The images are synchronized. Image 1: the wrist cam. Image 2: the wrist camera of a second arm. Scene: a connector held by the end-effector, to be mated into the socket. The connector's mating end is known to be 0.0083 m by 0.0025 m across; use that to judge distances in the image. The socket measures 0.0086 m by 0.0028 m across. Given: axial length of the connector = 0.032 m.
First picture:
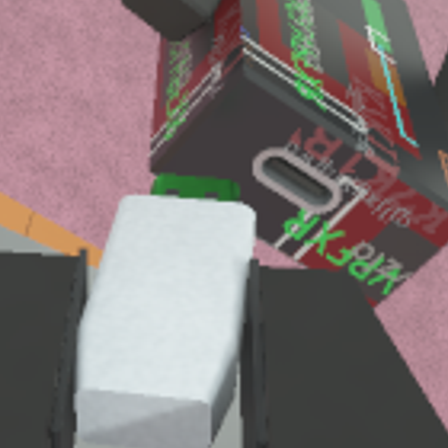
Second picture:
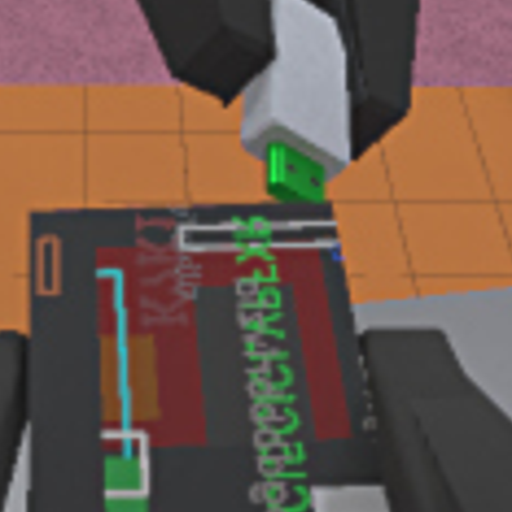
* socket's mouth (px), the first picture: (297, 181)
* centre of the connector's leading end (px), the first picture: (196, 186)
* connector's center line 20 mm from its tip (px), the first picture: (166, 317)
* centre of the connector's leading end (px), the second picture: (296, 203)
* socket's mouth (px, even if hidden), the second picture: (205, 244)
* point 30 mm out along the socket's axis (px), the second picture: (184, 51)
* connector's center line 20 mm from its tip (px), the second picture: (295, 79)
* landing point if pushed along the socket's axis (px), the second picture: (304, 255)
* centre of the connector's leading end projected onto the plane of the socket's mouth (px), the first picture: (197, 143)

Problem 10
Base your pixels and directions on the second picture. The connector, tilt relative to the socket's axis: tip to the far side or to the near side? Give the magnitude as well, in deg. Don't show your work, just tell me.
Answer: near side, 2 deg

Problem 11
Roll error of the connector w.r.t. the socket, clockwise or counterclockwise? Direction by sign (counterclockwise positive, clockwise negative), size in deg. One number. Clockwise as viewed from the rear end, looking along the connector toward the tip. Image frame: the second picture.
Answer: +36

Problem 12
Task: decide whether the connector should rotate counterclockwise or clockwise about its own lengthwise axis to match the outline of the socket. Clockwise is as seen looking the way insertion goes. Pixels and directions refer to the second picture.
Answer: clockwise

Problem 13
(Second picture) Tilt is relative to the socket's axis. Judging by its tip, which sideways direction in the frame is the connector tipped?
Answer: Left

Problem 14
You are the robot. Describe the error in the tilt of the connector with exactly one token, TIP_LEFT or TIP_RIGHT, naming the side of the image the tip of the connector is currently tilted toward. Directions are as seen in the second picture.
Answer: TIP_LEFT

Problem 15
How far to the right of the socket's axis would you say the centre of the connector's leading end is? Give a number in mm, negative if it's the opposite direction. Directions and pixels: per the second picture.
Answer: +10.3

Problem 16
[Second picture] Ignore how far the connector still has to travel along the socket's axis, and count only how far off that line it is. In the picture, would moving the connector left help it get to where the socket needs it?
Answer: Yes

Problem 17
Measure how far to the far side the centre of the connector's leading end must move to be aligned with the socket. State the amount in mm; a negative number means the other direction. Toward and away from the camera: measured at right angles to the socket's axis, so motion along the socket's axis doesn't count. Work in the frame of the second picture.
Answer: -4.2

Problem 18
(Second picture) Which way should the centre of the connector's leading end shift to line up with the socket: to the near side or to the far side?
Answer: near side
